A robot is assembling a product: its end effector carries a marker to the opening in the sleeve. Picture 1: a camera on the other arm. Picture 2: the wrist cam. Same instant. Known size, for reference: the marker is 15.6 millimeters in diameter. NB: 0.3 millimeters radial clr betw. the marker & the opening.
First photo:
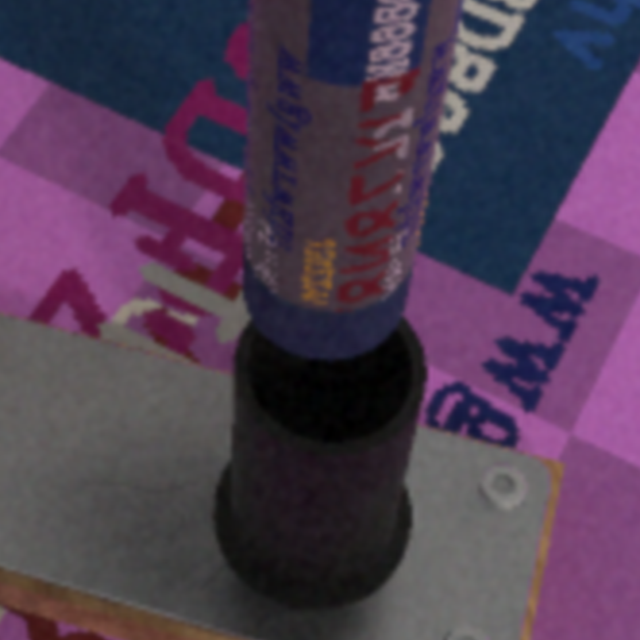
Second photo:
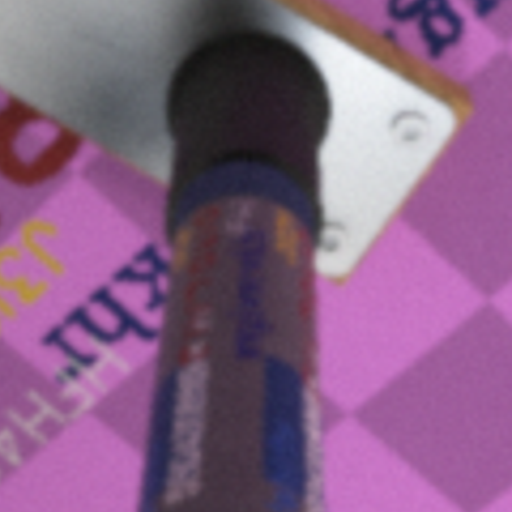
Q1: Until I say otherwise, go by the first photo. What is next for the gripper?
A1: Move the marker 1.4 mm right and 3.7 mm towards the camera. Then guide it straight in.
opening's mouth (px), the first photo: x=330, y=367
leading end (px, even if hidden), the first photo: x=324, y=291
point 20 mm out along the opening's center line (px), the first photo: x=343, y=258
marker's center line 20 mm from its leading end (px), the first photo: x=337, y=171
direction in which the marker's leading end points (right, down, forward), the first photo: [0.01, 0.56, 0.83]
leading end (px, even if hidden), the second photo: x=244, y=221
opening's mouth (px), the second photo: x=243, y=223
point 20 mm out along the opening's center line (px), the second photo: x=240, y=305
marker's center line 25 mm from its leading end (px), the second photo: x=239, y=331
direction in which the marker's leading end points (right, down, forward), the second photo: [0.01, -0.31, 0.95]
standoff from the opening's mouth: 7.8 mm
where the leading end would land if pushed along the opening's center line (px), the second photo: x=245, y=192
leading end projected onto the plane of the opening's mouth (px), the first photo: x=319, y=332
